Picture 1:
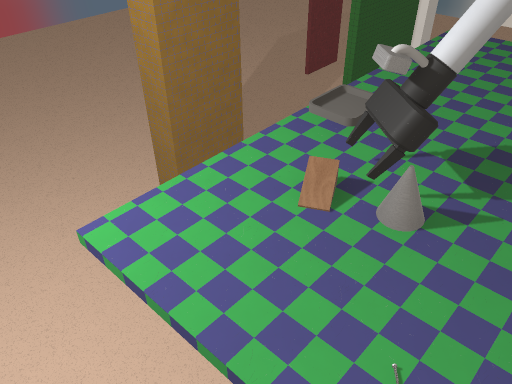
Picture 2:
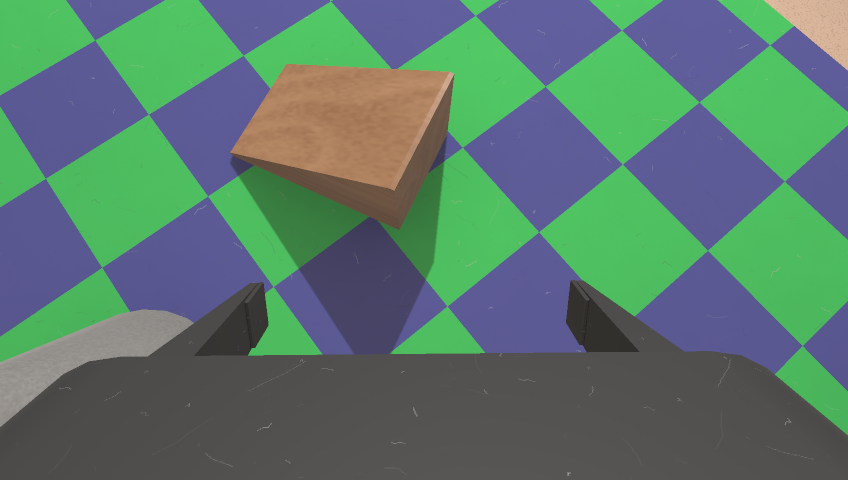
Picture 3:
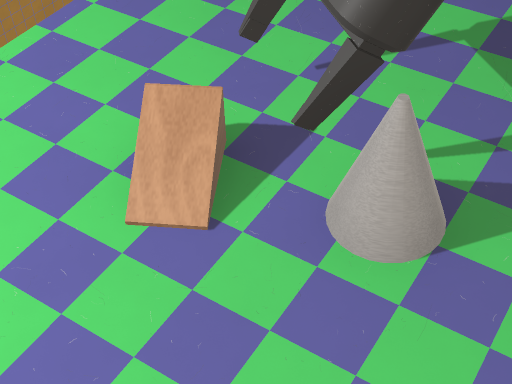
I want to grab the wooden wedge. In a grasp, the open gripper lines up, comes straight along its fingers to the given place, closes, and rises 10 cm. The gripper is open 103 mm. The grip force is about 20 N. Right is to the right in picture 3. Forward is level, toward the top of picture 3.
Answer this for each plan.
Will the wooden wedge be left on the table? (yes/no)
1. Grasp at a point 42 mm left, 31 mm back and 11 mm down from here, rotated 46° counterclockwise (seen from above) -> no
